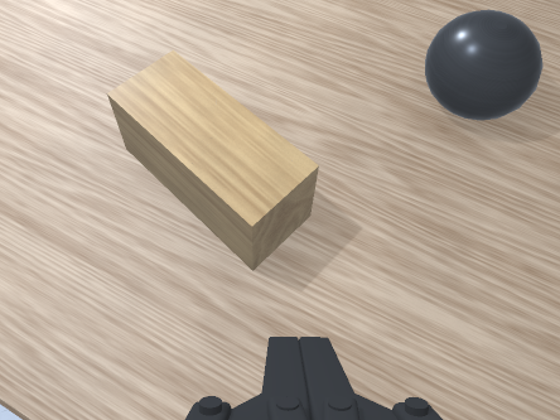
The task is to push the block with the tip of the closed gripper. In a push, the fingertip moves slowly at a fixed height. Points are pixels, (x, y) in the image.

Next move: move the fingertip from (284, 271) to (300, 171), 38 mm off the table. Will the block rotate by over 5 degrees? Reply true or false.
true
